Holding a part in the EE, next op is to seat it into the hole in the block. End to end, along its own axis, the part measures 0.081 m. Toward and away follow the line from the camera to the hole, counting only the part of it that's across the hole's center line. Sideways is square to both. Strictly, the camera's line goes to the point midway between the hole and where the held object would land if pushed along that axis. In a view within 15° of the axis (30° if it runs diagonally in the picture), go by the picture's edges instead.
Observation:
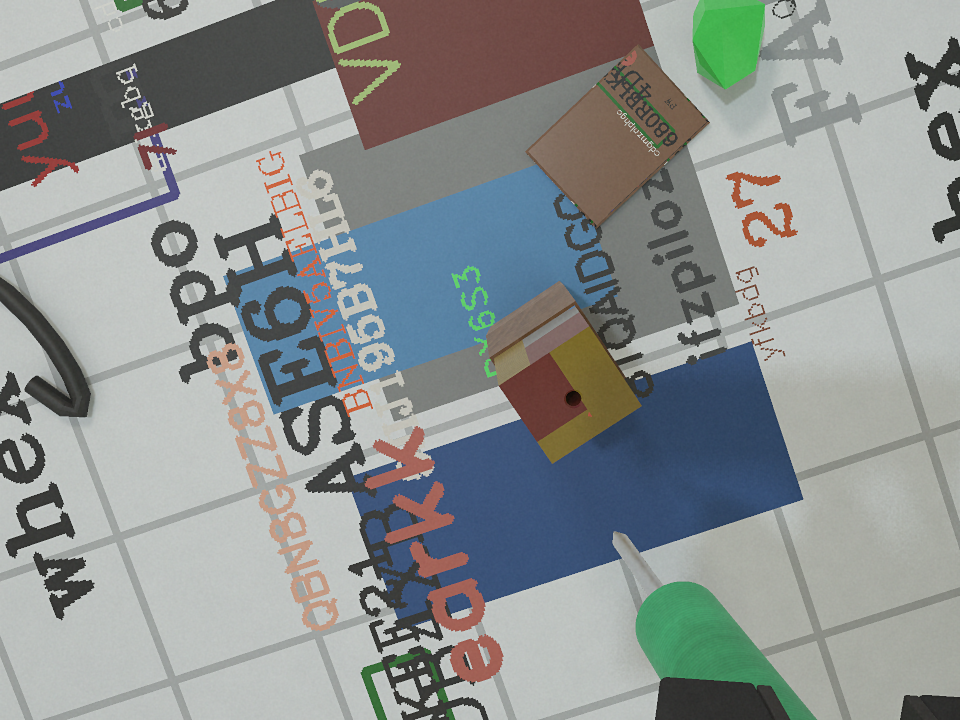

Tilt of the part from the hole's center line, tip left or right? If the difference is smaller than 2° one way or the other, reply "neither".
left
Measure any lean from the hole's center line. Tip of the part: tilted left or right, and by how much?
Left by 6°
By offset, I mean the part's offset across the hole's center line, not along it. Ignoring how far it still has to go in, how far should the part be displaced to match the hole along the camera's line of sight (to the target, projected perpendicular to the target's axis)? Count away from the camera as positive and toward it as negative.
-5.5 mm
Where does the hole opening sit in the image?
(573, 399)
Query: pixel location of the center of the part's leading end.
(614, 532)
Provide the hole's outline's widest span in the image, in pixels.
16
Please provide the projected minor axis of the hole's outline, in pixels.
15
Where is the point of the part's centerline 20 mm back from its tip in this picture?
(654, 589)
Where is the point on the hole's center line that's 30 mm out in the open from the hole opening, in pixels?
(593, 441)
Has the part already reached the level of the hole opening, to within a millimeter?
no
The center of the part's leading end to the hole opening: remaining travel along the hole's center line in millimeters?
56.0 mm
